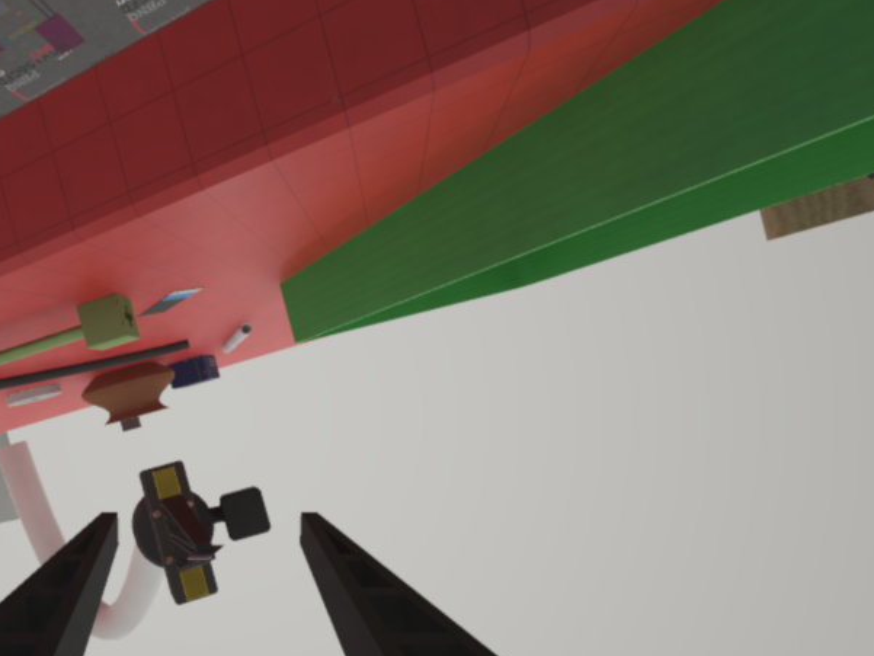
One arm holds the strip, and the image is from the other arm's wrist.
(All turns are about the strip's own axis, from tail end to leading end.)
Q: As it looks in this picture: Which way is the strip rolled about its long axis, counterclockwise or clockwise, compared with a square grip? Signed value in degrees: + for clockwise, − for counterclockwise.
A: 12
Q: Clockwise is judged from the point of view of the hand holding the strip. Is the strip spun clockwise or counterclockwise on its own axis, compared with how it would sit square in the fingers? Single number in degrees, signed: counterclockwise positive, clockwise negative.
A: 12
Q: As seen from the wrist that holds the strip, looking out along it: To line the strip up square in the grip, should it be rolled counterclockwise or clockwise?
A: clockwise
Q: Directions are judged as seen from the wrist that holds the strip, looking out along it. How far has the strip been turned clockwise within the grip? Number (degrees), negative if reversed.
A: -12
